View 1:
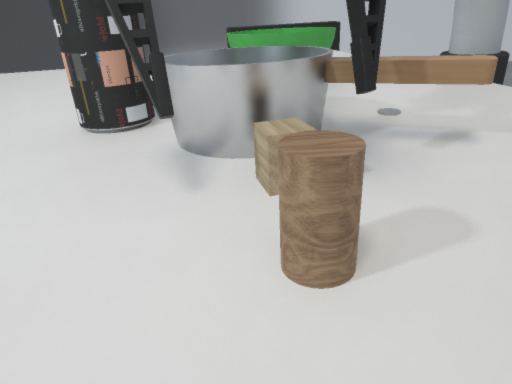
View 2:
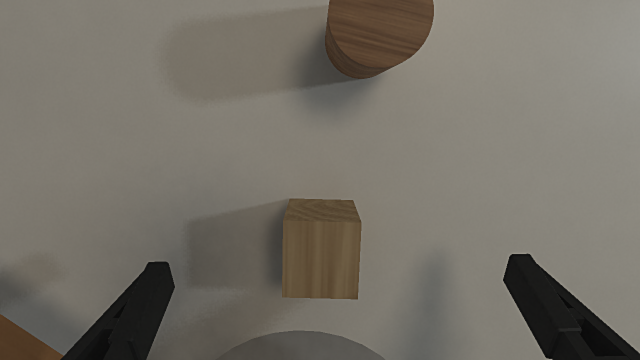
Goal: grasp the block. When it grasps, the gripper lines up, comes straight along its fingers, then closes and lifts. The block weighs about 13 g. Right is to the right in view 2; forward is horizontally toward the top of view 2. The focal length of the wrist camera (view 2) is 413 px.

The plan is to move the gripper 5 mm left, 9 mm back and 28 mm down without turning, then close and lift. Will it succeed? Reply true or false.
true
